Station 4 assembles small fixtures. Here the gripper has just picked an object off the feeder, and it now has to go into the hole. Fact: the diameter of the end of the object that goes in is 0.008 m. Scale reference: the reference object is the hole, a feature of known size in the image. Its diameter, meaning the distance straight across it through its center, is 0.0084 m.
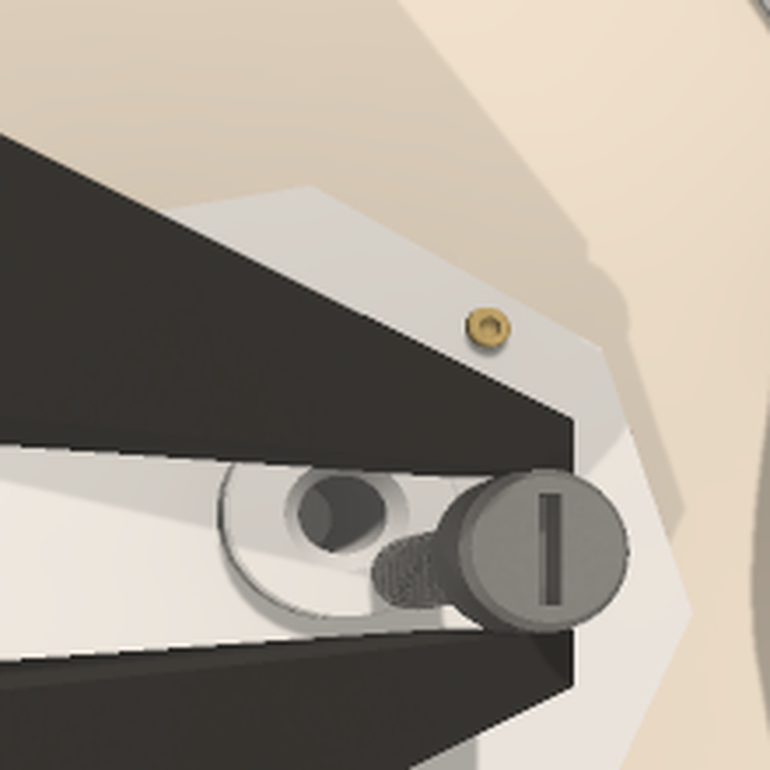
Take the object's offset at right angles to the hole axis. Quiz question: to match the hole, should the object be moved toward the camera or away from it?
Toward it
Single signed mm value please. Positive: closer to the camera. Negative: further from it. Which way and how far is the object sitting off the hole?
-5.6
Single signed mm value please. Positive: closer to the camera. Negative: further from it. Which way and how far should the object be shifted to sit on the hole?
5.6
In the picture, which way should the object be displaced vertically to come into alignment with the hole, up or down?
Up
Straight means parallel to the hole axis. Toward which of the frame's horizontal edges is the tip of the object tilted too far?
Toward the bottom edge
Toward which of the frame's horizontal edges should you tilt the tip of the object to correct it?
Toward the top edge
